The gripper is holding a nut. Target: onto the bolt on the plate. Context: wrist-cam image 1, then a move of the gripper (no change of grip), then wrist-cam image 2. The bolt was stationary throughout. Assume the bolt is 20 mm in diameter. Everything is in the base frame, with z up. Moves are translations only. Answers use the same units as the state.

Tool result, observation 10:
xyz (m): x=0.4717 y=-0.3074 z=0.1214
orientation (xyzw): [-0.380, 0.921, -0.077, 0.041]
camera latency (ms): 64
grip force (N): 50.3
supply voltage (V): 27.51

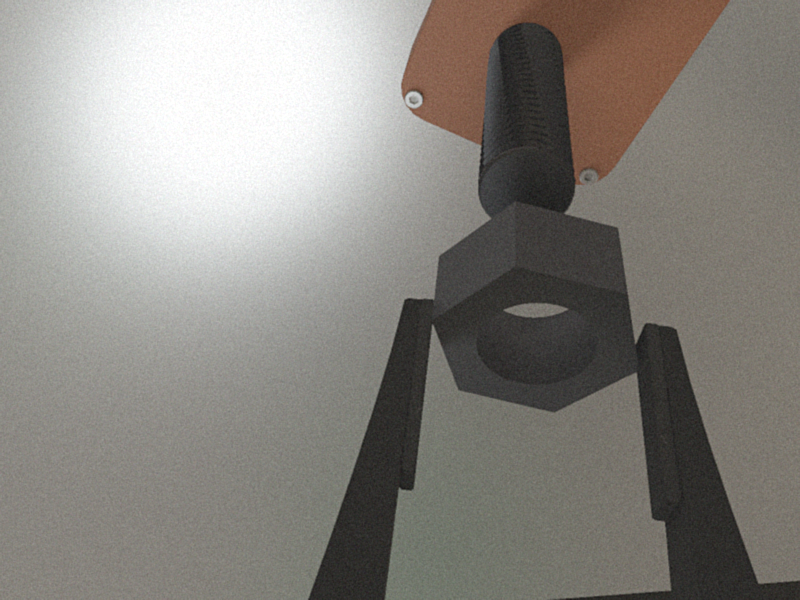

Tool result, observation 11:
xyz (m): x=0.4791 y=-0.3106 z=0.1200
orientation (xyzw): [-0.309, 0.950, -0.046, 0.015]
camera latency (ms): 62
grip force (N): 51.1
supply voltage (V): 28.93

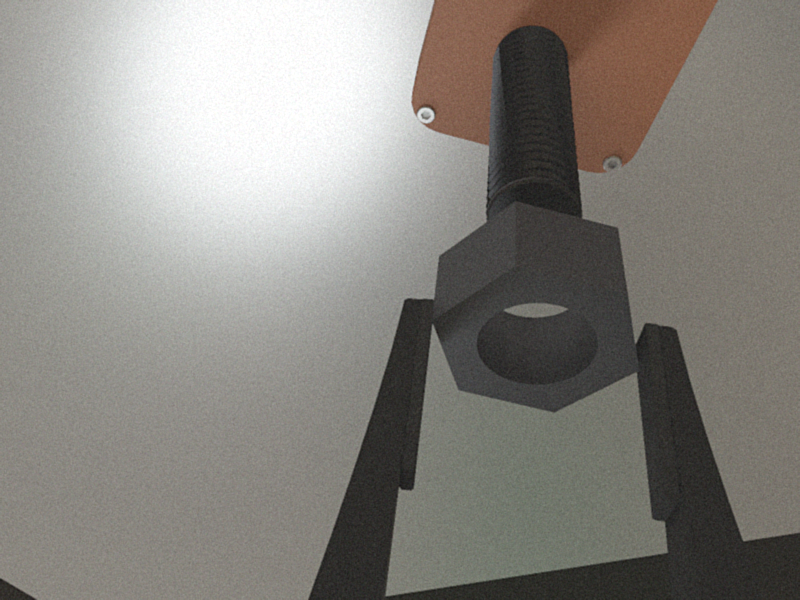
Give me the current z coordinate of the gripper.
0.1200 m
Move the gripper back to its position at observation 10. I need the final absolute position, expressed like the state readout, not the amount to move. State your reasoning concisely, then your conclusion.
Now at x=0.4791 y=-0.3106 z=0.1200
Move by x=-0.0074 y=0.0032 z=0.0014
x: 0.4791 - 0.0074 = 0.4717
y: -0.3106 + 0.0032 = -0.3074
z: 0.1200 + 0.0014 = 0.1214
Answer: x=0.4717 y=-0.3074 z=0.1214
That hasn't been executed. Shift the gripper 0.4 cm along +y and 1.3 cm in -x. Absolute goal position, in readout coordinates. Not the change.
x=0.4661 y=-0.3066 z=0.1200
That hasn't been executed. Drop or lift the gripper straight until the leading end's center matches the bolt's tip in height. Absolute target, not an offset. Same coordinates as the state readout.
x=0.4791 y=-0.3106 z=0.1022
